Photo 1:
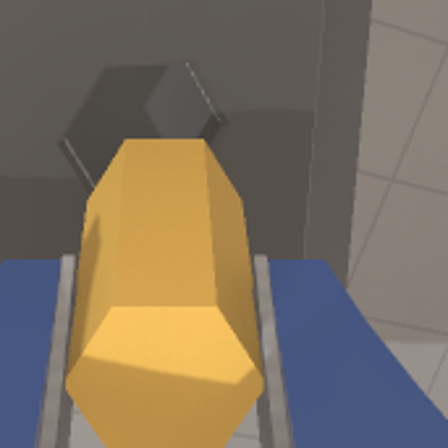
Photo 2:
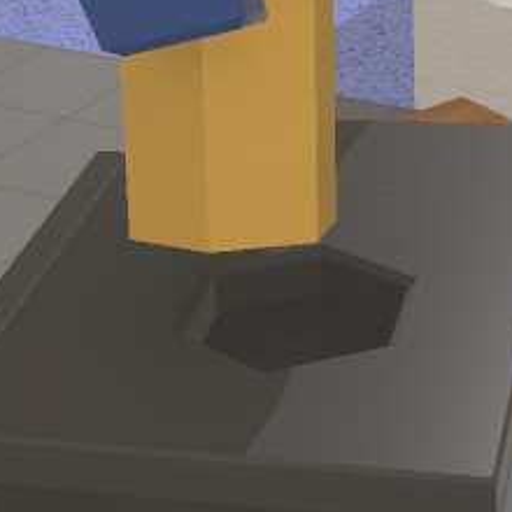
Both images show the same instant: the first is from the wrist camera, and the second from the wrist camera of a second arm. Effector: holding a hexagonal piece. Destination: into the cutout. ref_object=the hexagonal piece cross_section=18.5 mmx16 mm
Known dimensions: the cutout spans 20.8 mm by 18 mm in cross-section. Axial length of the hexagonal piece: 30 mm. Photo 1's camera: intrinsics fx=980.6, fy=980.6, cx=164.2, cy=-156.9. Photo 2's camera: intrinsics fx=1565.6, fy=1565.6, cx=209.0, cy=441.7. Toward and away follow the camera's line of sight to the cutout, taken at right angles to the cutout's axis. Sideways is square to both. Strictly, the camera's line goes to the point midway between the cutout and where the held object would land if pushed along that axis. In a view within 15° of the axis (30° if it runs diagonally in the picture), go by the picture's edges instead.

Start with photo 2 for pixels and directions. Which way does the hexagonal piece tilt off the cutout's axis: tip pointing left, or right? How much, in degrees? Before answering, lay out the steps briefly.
Tip at (234, 229)
10 mm back along its center line: (231, 111)
If it were straight, that would be at (224, 120)
The difference has a component of 6.8 px right
At about 12.08 px/mm, that's 6.8 / 12.08 = 0.6 mm
Its back end leans asin(0.6 / 10) = 3° that way, so its tip points left
Final answer: Left, 3 deg
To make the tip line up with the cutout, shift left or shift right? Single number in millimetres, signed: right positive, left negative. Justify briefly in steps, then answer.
Tip at (234, 229), cutout at (295, 303)
Gap along the axis ≈ 7.3 mm
Pushed straight in, it lands at (241, 304)
Its miss has a component of 54.3 px left
Scale that way ≈ 11.37 px/mm
Offset = 54.3 / 11.37 = 4.8 mm
Final answer: 4.8
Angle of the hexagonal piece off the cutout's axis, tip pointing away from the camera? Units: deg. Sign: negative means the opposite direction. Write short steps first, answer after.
If it were straight, the hexagonal piece would be seen about 63° from end-on
It's seen about 79° from end-on
Its back end leans 79 - 63 = 16° farther from the camera, so its tip points closer to the camera
Final answer: -16
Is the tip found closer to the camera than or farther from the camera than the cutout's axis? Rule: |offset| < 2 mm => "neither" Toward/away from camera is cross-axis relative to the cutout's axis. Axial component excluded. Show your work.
Photo 2: tip at (234, 229), cutout at (295, 303)
Photo 1: tip at (164, 200), cutout at (146, 135)
Let g be the gap along the axis, d the offset away from photo 2's camera, and s the offset to the right in photo 2
s ≈ -4.8 mm
In photo 2 it looks 6.7 mm out along the axis: 0.87 g + 0.5 d + 0.01 s = 6.7
In photo 1 it looks -1.8 mm across the axis (right is positive): -0.98 d + 0.21 s = -1.8
Solving: g = 7.3 mm, d = 0.8 mm
Final answer: neither
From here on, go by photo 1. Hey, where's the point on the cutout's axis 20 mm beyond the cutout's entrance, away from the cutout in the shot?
(194, 223)
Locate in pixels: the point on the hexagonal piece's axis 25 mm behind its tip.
(164, 348)
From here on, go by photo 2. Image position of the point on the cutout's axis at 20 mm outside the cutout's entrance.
(281, 88)
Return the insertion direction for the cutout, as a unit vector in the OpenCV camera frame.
[0.09, 0.82, 0.57]
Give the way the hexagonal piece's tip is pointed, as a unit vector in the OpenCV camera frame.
[0.03, 0.94, 0.33]
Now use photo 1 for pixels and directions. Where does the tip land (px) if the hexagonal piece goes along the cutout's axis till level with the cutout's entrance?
(148, 169)
